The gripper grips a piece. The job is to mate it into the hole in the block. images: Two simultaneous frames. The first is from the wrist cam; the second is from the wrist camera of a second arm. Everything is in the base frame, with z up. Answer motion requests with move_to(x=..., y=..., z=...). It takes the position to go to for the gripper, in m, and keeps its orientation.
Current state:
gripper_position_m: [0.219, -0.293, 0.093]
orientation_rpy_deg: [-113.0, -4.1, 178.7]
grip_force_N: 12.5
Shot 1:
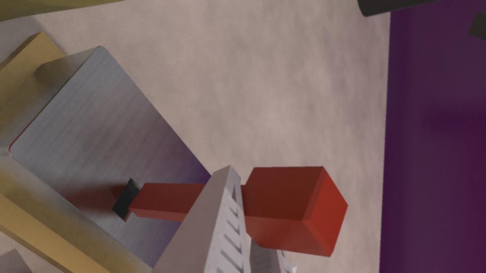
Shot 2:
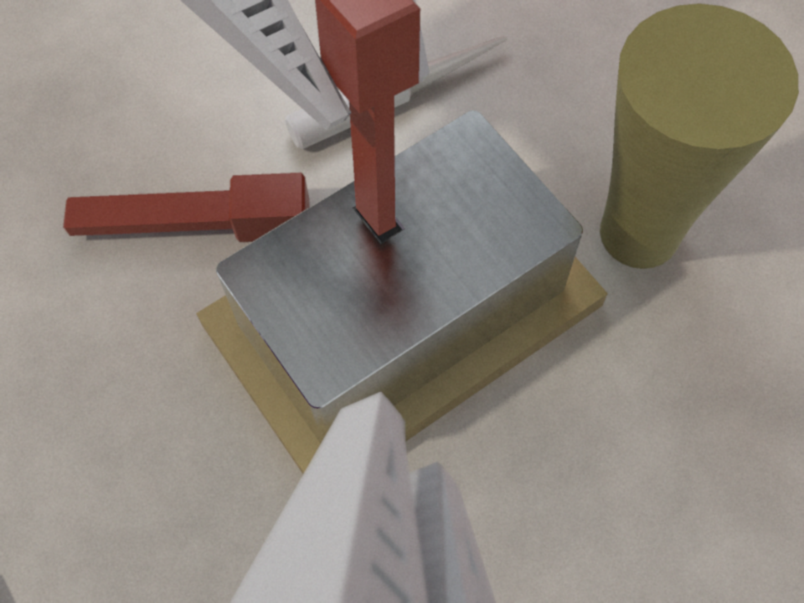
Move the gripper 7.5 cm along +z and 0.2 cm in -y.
move_to(x=0.219, y=-0.295, z=0.168)
